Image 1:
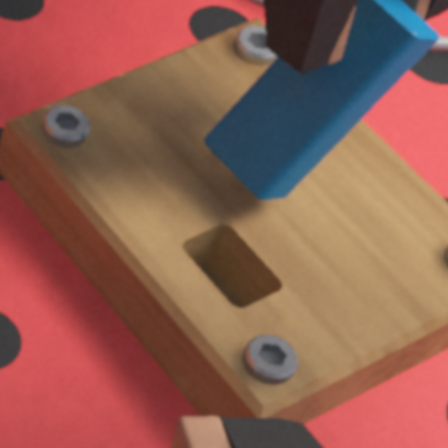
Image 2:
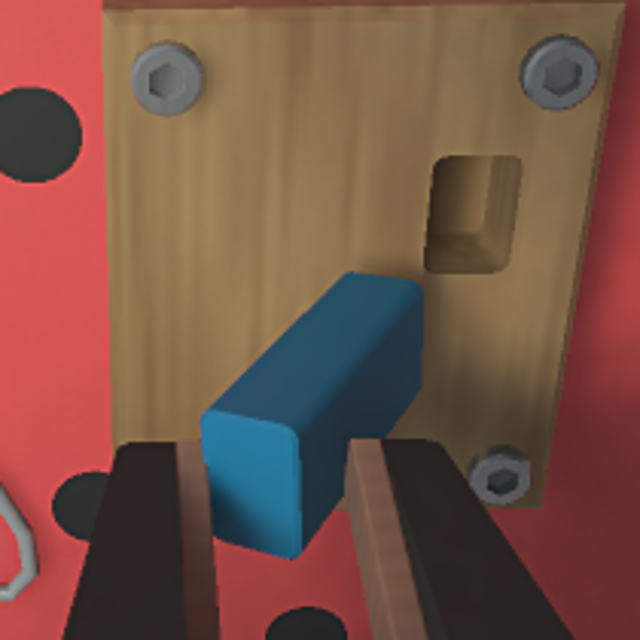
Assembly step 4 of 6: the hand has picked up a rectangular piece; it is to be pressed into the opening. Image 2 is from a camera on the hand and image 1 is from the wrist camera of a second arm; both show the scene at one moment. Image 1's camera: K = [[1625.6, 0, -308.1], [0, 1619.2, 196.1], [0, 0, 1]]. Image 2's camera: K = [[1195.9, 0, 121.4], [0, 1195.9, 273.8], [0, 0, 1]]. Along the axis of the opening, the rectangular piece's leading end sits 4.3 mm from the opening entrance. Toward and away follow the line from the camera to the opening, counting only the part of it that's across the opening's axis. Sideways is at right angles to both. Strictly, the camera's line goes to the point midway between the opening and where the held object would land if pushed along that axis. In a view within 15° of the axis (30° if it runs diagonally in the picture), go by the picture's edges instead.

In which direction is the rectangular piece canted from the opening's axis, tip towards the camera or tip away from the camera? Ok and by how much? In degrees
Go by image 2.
away, 17°
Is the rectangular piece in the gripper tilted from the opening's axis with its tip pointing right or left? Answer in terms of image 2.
right
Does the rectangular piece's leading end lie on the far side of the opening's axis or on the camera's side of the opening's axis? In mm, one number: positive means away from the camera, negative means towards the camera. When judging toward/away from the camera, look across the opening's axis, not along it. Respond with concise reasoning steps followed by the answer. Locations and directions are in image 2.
Image 2: tip at (382, 332), opening at (471, 216)
Image 1: tip at (242, 169), opening at (231, 265)
Let g be the gap along the axis, d the offset away from image 2's camera, and s the offset to the right in image 2
s ≈ -11.7 mm
In image 2 it looks 4.7 mm out along the axis: 0.47 g + 0.88 d + 0.1 s = 4.7
In image 1 it looks 11.8 mm out along the axis: 0.65 g + 0.02 d - 0.76 s = 11.8
Solving: g = 4.3 mm, d = 4.4 mm
So: 4.4
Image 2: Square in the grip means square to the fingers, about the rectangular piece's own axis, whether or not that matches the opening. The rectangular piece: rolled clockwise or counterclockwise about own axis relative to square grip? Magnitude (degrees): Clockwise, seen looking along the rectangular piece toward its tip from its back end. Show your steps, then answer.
Across its tip, its midline runs from (341, 325) to (424, 339)
Square in the fingers, that would run from (341, 322) to (424, 342)
So it's rolled about 4° counterclockwise
So: counterclockwise, 4°
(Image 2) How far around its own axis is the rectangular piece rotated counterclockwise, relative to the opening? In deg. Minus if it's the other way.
5
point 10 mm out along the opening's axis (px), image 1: (256, 217)
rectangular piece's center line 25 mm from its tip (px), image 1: (380, 23)
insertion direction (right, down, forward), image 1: [-0.03, 0.62, 0.79]
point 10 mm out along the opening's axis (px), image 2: (502, 263)
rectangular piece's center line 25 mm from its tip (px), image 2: (265, 468)
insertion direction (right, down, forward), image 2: [0.01, -0.44, 0.90]
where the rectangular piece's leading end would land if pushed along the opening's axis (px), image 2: (373, 310)
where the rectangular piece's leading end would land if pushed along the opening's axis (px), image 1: (233, 189)
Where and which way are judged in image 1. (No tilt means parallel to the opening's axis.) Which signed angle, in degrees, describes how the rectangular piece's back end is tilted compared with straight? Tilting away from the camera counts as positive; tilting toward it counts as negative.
+27°
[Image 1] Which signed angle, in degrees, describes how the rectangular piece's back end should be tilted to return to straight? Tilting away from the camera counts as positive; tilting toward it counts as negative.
-27°
